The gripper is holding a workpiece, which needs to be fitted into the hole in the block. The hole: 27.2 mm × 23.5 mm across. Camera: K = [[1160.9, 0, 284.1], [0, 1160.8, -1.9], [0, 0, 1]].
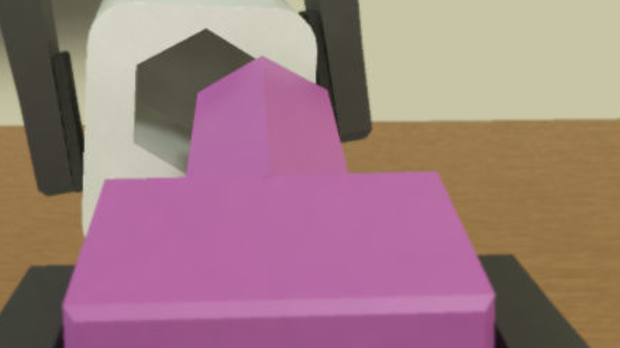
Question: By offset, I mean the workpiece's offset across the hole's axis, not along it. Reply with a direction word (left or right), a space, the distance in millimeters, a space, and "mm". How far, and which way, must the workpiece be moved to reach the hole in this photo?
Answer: left 10 mm
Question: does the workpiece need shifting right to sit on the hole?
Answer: no
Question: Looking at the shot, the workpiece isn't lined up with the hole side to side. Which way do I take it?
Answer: Left
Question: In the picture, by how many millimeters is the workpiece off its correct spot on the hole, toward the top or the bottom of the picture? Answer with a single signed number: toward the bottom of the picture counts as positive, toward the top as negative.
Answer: +4 mm
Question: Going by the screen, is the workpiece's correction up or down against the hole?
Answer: The correction is up on the screen.
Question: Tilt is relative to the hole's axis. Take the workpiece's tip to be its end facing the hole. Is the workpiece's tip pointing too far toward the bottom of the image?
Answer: No
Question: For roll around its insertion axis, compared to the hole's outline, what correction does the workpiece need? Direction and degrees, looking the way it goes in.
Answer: Clockwise 3.7°
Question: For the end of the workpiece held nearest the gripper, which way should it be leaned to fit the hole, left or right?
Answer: right
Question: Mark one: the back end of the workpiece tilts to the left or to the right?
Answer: left
